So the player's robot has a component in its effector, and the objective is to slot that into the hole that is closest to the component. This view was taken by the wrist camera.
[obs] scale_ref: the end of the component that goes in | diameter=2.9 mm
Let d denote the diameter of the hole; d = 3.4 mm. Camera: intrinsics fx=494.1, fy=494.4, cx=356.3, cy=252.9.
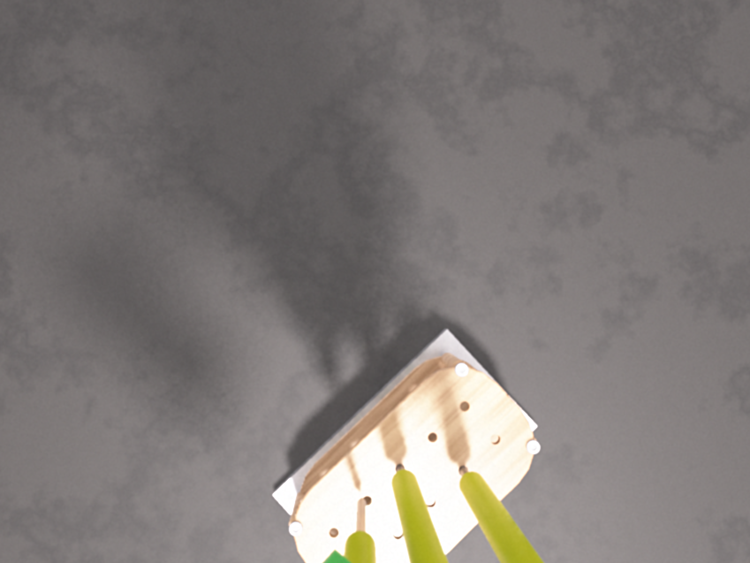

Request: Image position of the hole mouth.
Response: [367, 500]

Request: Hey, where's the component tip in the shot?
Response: [361, 497]

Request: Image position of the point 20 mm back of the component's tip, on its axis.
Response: [360, 526]

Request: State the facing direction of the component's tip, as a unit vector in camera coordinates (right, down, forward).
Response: [0.02, 0.10, 0.99]

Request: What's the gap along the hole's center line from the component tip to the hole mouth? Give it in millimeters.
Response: 2 mm

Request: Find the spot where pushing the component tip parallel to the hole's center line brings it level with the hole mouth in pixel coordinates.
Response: [361, 495]

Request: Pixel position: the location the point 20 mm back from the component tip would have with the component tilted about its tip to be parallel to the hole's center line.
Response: [364, 529]

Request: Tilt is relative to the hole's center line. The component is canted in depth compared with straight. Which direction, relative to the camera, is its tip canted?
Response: Away from the camera

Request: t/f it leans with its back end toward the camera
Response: true

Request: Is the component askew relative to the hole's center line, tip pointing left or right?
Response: right

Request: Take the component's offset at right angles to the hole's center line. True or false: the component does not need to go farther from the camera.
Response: False
